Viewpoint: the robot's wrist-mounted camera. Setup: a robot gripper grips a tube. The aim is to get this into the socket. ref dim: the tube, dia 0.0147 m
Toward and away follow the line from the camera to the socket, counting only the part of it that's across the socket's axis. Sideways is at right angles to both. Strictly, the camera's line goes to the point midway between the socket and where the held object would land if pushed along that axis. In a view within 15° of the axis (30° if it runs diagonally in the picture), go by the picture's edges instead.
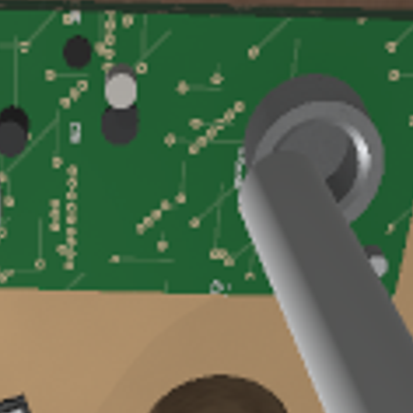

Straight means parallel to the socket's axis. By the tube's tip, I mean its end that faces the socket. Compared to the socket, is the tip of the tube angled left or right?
Left.
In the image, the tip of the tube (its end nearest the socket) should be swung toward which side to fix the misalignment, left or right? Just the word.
right
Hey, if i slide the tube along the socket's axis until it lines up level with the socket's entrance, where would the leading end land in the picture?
[278, 187]
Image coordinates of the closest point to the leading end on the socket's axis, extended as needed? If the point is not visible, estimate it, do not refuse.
[319, 177]
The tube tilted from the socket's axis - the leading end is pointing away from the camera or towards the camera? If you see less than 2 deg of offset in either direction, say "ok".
towards
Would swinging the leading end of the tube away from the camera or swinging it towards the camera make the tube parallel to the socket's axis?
away
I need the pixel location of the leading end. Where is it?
[280, 193]
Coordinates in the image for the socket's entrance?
[316, 171]
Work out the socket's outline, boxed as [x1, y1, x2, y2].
[273, 125, 360, 214]
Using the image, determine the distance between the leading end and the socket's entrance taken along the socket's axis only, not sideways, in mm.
2.9
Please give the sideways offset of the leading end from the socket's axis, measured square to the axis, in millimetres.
6.9
